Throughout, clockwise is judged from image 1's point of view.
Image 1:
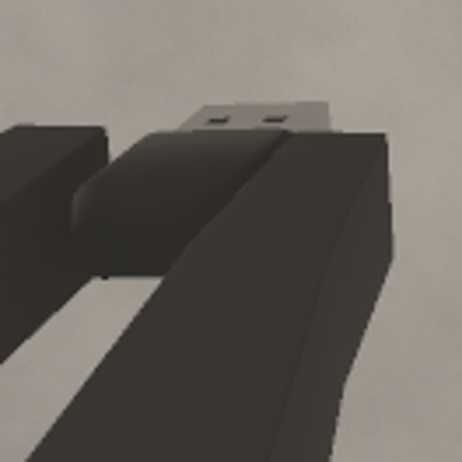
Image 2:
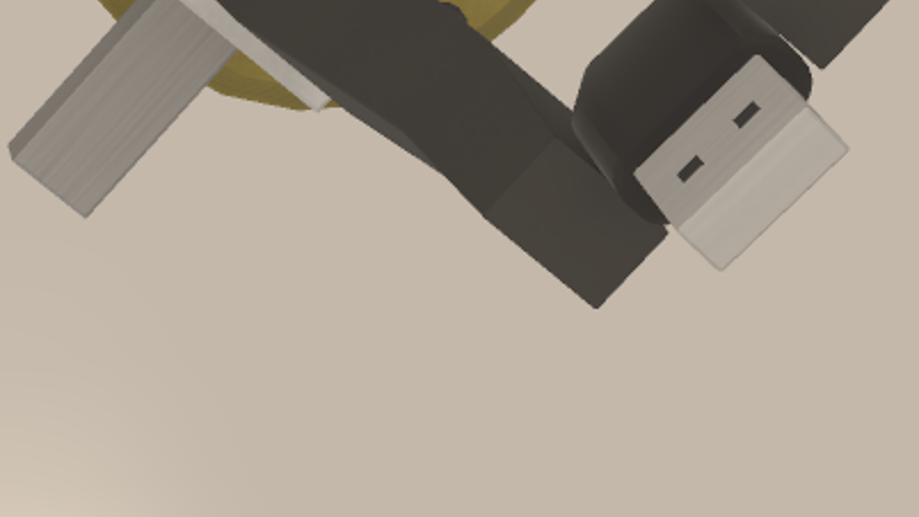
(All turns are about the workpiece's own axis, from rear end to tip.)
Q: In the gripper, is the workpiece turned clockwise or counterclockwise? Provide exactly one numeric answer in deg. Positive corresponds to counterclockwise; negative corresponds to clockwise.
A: 3
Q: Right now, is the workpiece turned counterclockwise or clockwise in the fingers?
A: Counterclockwise
